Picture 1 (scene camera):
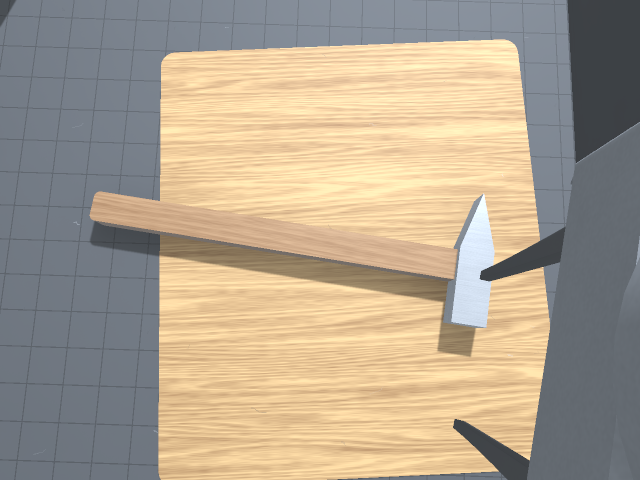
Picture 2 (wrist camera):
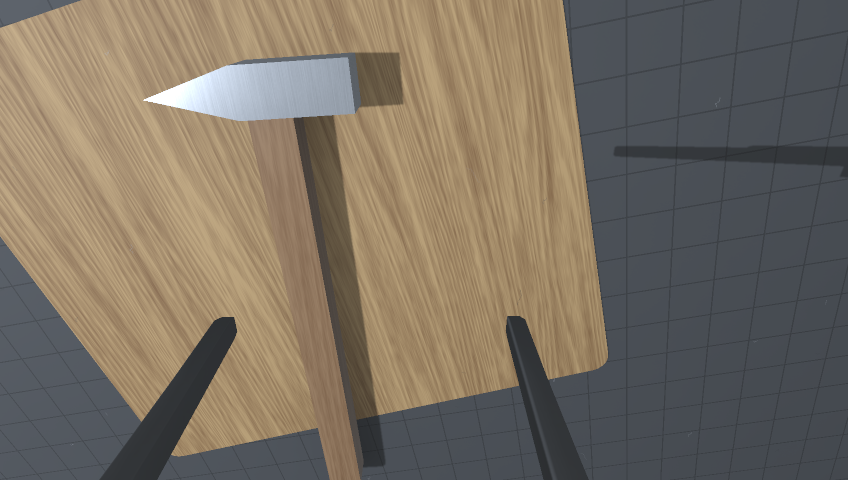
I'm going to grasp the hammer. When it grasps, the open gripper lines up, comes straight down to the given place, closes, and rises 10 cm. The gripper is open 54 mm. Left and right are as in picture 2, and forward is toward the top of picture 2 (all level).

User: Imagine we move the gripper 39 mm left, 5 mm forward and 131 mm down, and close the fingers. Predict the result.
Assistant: It's held firmly, and lifts cleanly.

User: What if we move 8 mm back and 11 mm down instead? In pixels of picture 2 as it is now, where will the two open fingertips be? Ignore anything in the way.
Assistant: (258, 325) and (495, 324)
